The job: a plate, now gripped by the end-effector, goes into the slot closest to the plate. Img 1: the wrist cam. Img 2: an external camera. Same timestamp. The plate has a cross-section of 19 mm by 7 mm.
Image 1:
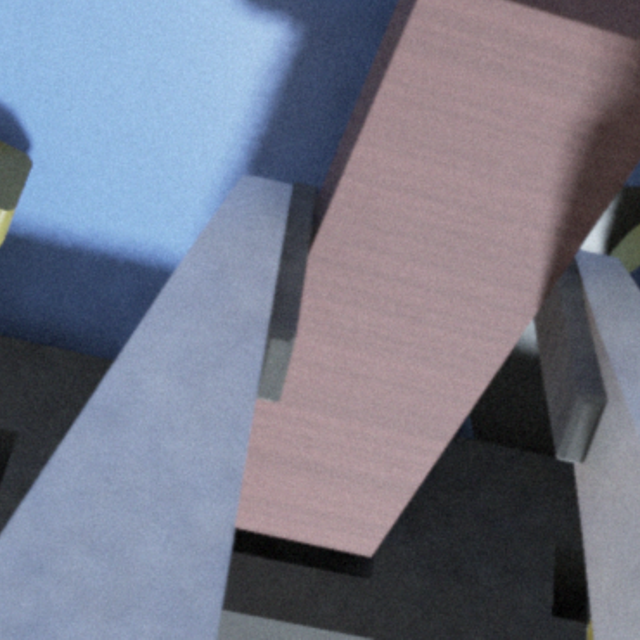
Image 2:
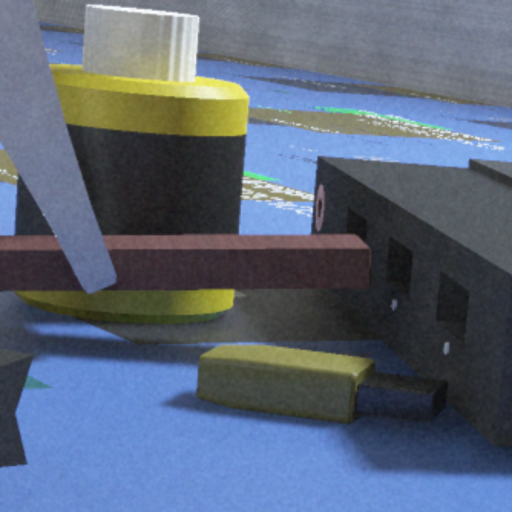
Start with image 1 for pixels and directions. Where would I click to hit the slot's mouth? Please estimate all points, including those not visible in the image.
(288,525)
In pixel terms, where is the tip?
(289,508)
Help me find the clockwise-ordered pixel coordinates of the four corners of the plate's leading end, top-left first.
(209,459), (377,497), (370,557), (195,519)
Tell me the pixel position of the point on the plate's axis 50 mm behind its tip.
(436,235)
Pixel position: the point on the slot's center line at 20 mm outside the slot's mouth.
(321,453)
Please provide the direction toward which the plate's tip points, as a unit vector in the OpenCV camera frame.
[-0.32, 0.65, 0.68]
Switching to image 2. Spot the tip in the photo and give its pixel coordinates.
(363,260)
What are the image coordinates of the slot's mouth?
(399,266)
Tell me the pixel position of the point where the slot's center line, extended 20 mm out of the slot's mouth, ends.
(287,259)
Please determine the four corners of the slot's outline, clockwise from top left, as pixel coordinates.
(389,235), (413,252), (408,299), (385,280)
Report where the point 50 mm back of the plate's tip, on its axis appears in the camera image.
(72,262)
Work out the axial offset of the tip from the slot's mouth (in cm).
0.7 cm
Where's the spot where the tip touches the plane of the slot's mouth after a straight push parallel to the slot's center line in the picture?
(400,263)
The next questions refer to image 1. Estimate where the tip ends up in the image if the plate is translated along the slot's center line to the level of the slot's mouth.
(279,530)
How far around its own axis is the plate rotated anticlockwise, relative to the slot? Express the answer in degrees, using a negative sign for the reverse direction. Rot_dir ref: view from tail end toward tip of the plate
+1
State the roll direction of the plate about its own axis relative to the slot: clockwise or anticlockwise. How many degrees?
Anticlockwise, 1°
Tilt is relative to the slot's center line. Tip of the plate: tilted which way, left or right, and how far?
2° to the left
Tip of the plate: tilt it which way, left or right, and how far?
2° to the right
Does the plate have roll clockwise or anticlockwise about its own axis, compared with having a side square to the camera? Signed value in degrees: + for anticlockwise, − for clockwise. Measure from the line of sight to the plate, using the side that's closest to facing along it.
+18
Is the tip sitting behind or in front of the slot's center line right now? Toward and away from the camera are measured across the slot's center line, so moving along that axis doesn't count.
In front
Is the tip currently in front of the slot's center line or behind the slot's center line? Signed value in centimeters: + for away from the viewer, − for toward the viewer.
-0.1
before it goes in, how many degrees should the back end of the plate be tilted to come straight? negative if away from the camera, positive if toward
+5°
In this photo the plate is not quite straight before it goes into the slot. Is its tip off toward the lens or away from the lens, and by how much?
Toward the lens, 5°
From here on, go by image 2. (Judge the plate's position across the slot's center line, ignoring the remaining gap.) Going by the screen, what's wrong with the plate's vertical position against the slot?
It's high
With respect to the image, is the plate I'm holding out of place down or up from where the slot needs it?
up
